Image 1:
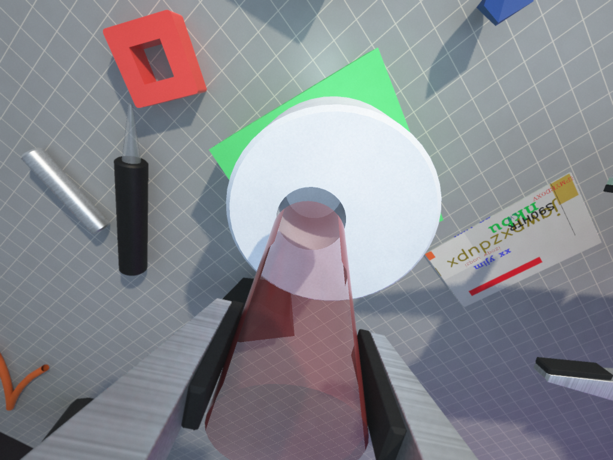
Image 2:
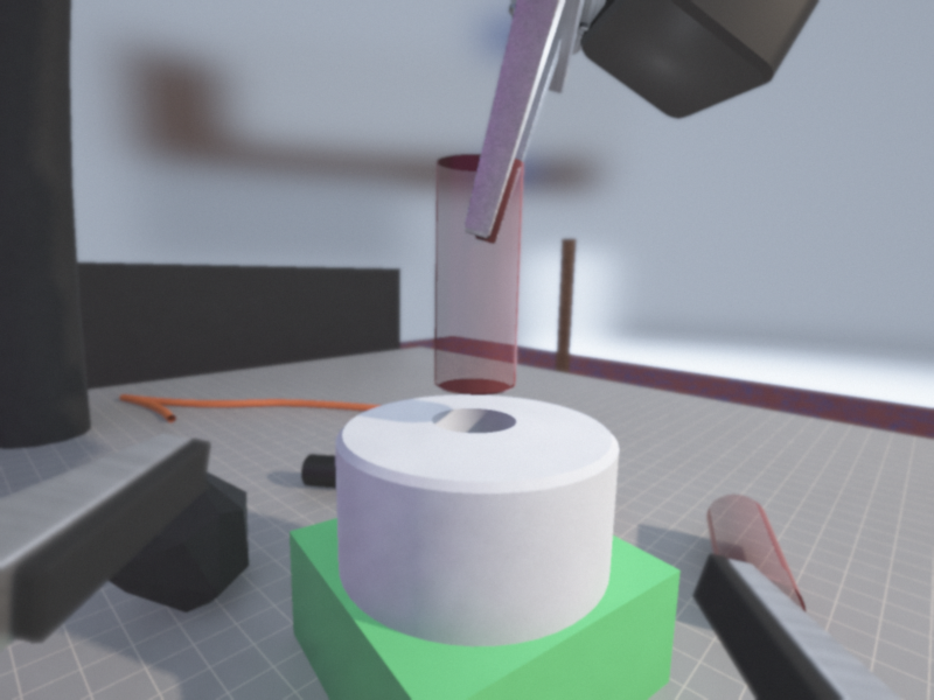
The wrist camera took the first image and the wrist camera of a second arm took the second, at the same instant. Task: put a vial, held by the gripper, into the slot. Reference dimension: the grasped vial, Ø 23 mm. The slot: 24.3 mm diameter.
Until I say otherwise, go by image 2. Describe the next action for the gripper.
It's lined up and straight, so guide it straight in.

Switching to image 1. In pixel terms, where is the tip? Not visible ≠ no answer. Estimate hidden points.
(308, 233)

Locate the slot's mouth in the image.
(311, 220)

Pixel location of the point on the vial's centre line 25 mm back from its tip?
(303, 281)

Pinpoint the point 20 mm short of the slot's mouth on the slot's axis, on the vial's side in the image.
(307, 250)

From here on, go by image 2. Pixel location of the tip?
(474, 386)

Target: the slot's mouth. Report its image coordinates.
(474, 419)

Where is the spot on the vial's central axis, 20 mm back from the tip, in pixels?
(476, 315)

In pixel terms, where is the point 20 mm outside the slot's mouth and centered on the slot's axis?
(475, 350)

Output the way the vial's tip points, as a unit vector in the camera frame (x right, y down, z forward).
[-0.02, 0.99, 0.17]

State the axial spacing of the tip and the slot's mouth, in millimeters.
10 mm

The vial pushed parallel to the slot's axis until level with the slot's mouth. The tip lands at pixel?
(474, 419)

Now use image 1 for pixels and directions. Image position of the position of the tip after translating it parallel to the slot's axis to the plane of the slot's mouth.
(309, 220)
